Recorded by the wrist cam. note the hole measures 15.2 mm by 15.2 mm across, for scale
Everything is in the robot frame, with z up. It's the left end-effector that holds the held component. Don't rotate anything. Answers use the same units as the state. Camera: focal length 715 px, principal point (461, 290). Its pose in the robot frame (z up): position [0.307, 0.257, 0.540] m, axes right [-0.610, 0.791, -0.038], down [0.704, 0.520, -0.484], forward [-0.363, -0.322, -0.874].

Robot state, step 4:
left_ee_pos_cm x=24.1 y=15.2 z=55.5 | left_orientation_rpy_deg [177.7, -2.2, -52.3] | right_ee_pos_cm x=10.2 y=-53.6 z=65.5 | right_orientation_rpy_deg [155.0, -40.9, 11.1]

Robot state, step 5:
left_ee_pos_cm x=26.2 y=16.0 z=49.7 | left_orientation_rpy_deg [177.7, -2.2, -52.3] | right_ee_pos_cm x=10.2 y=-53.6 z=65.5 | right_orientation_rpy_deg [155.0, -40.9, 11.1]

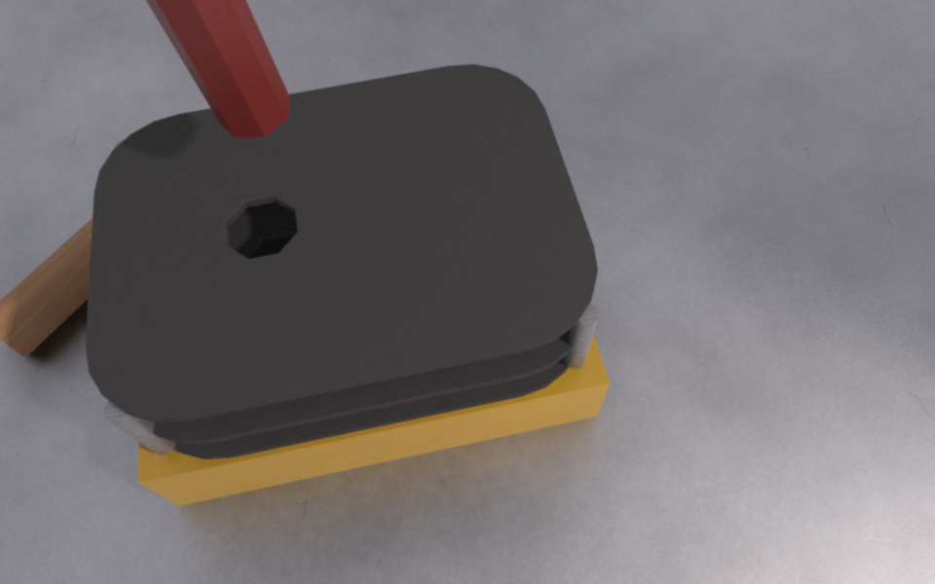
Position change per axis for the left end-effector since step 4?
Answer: x=2.1 y=0.8 z=-5.8
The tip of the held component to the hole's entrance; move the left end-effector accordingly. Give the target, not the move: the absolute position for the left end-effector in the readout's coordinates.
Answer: x=27.3 y=16.2 z=47.2
